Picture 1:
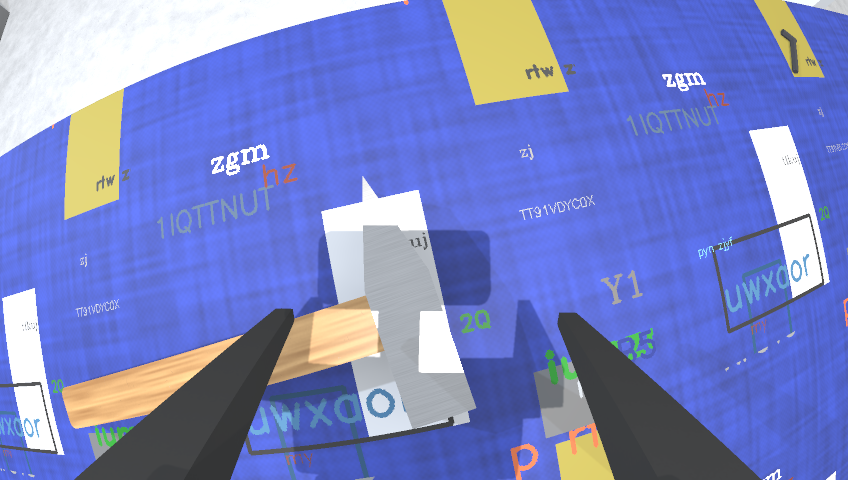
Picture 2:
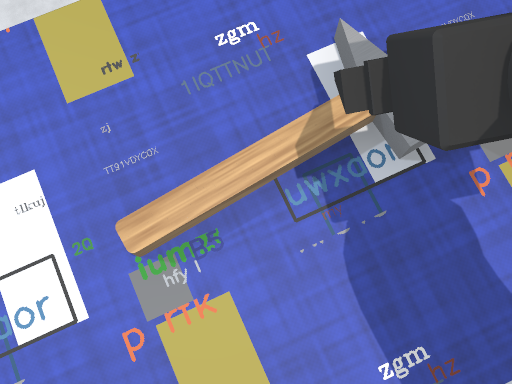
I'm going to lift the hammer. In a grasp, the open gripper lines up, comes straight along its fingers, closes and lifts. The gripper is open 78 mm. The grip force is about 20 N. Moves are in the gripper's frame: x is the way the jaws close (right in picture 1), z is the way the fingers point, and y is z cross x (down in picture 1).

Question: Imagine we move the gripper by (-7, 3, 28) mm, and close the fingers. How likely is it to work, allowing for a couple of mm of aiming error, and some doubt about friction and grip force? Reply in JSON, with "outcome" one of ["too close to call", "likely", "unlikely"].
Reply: {"outcome": "too close to call"}

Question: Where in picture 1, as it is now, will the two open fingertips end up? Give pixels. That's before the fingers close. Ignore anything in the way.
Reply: (297, 279) and (516, 283)

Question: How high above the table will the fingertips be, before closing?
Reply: 23 mm

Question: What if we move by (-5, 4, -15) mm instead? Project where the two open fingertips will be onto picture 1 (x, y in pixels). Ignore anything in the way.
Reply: (262, 354) and (551, 361)

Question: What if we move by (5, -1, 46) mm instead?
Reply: (338, 249) and (537, 252)

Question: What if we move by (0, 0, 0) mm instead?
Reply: (293, 315) and (557, 319)

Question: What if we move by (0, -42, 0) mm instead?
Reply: (276, 172) and (578, 176)

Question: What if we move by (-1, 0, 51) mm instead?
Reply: (327, 248) and (520, 251)

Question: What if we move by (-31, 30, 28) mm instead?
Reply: (251, 337) and (446, 346)
